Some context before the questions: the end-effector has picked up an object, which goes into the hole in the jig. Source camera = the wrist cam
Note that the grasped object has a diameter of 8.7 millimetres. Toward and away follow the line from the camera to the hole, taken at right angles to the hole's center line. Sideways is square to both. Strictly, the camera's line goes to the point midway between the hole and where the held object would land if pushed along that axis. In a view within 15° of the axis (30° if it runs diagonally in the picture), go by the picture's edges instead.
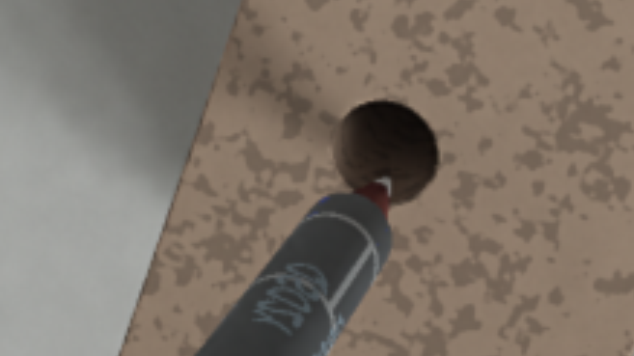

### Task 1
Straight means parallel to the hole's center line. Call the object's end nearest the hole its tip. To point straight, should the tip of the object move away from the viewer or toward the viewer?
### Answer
toward
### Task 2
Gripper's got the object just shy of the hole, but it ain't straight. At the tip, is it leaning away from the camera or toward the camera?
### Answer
Away
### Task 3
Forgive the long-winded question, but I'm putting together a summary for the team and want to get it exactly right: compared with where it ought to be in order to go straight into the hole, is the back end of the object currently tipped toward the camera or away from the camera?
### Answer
Toward
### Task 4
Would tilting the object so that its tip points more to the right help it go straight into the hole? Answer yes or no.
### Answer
no
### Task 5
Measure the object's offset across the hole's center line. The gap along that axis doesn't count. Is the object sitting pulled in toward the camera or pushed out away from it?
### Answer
Pushed out away from the camera, 2.5 mm.
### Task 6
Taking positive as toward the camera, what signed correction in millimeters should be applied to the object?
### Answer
+2.5 mm
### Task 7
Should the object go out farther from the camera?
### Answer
No
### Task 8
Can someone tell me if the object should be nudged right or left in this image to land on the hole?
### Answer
It should be nudged left.
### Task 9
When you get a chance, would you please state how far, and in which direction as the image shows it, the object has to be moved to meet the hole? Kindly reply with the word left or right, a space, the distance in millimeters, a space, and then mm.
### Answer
left 1.7 mm
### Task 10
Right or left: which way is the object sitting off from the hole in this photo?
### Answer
right
